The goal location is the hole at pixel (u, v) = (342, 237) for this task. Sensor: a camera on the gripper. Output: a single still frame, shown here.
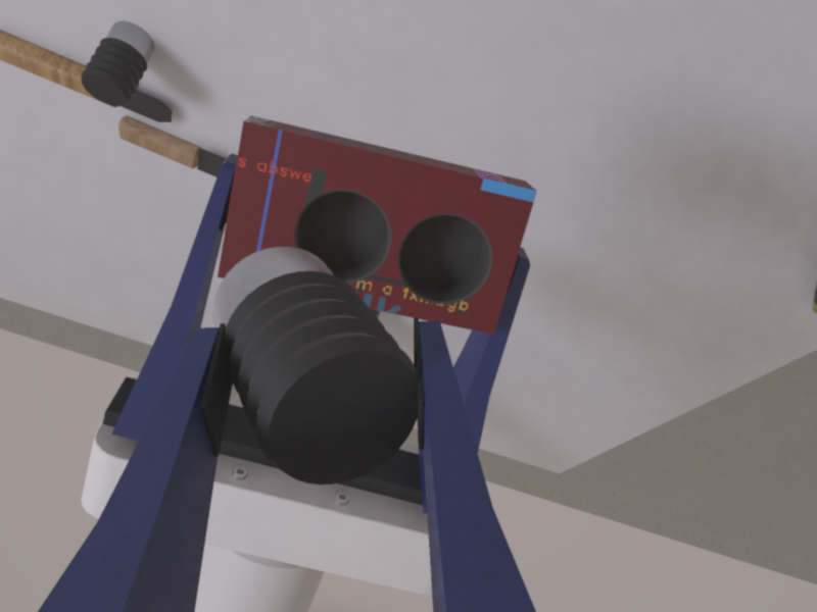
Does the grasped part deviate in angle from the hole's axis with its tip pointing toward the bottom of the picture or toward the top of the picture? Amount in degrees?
Up, 10.1 deg

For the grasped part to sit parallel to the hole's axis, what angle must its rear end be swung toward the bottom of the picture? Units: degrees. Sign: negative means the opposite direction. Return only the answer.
-10.1

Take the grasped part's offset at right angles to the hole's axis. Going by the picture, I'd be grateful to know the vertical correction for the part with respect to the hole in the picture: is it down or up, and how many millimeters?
Down, 4 mm

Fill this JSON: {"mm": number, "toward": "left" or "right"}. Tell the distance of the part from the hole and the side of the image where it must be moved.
{"mm": 12, "toward": "right"}

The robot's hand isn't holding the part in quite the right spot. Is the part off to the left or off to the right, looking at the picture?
It's off to the left.

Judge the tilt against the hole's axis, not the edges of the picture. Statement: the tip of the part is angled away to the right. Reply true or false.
false

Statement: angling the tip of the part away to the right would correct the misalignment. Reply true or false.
true
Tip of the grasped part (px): (275, 301)
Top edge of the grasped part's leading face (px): (274, 247)
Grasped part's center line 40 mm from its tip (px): (346, 419)
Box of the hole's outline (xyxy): [296, 192, 388, 280]

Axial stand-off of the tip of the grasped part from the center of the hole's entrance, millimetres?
Can't tell exactly when looking along the axis: roughly 55 to 77 mm. A side view would help.
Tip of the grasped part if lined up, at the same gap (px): (335, 318)
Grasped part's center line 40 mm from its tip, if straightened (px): (245, 391)
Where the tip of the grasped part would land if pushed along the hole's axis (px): (300, 224)
